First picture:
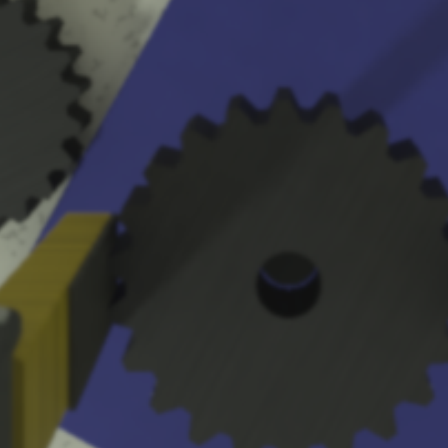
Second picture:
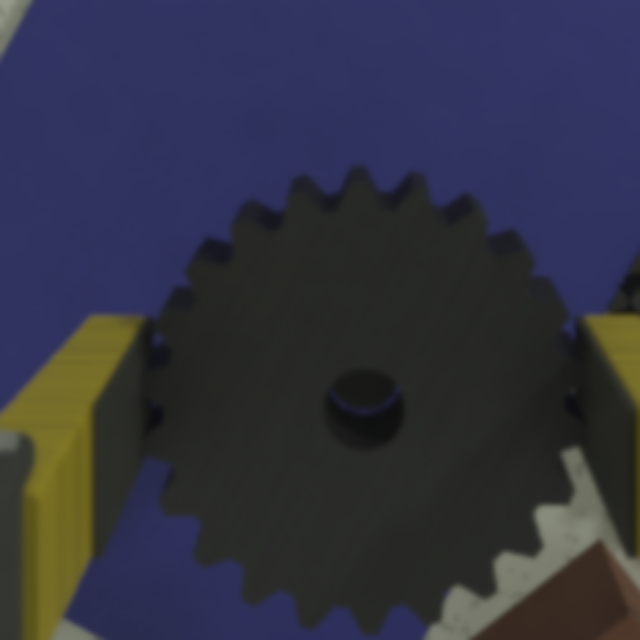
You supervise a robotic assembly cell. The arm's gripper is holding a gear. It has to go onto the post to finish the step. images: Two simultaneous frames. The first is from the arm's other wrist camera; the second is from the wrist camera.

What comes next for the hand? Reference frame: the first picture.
It's lined up and straight, so guide it straight on.
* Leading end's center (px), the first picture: [288, 257]
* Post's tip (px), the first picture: [288, 256]
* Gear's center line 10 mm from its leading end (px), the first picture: [288, 280]
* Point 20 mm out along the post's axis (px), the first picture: [288, 305]
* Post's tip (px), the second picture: [364, 374]
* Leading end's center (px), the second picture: [364, 374]
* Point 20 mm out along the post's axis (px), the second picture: [364, 435]
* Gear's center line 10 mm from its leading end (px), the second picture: [364, 403]
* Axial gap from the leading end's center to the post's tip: 0 mm
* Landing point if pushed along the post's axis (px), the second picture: [364, 374]
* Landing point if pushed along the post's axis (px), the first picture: [288, 256]
